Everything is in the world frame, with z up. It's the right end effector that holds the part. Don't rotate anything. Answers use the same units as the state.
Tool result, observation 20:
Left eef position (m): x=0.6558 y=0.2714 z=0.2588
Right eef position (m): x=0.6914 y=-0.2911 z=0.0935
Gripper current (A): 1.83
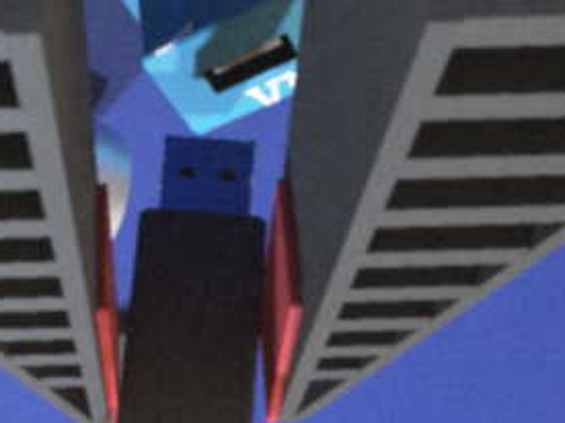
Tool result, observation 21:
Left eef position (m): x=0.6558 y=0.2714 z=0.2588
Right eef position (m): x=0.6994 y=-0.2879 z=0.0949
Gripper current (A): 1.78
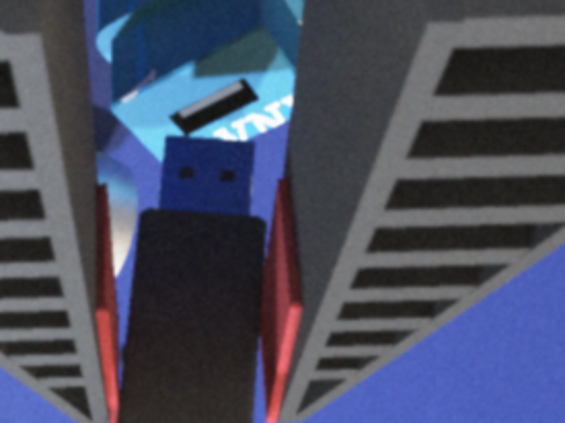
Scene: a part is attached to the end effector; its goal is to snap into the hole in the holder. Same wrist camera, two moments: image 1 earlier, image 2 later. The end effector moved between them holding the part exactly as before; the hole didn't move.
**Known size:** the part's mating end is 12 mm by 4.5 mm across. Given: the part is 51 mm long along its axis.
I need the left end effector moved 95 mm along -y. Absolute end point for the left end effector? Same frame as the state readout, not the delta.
x=0.6558 y=0.1764 z=0.2588

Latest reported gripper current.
1.78 A
